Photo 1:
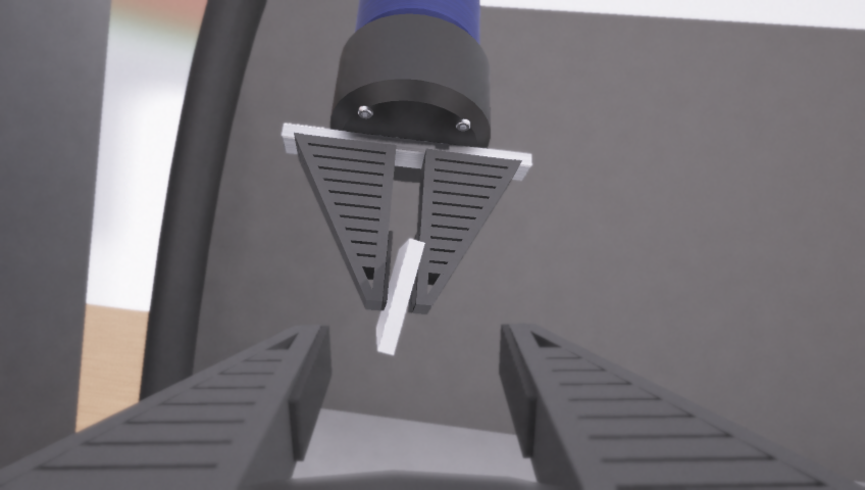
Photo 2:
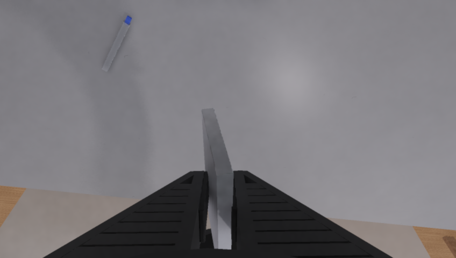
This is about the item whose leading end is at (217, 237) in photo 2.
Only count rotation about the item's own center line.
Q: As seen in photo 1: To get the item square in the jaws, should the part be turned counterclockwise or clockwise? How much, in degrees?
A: counterclockwise, 11°

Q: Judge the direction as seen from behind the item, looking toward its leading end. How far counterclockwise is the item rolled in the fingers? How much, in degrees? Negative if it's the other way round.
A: 11

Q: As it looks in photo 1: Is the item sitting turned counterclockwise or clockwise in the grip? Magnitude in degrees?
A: clockwise, 11°

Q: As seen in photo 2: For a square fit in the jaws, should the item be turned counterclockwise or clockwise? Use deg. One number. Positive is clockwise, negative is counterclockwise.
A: 11

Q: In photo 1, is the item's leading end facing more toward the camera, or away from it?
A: toward
